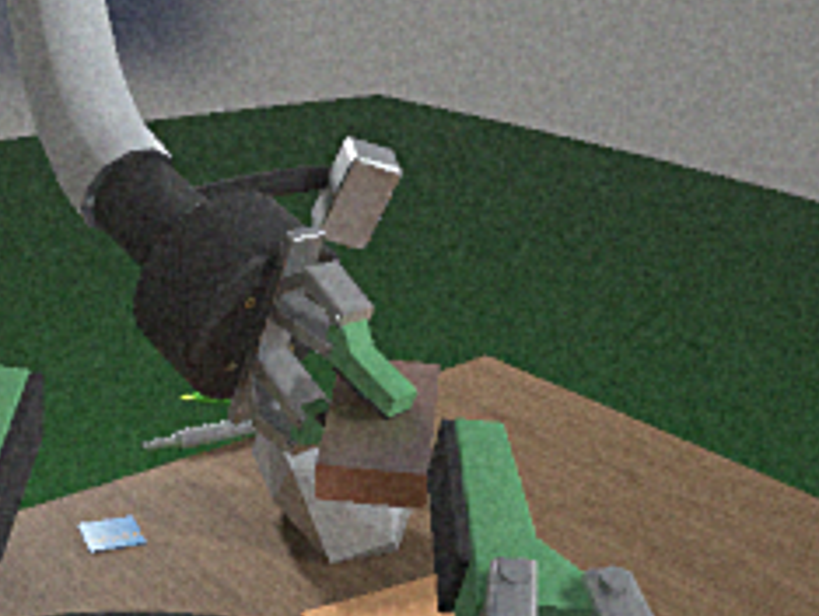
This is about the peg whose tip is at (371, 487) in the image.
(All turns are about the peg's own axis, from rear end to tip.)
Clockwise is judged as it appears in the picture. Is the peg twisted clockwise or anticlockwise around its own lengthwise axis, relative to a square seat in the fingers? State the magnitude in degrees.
anticlockwise, 15 deg
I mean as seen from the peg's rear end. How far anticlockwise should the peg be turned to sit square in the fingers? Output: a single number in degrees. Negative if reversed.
15
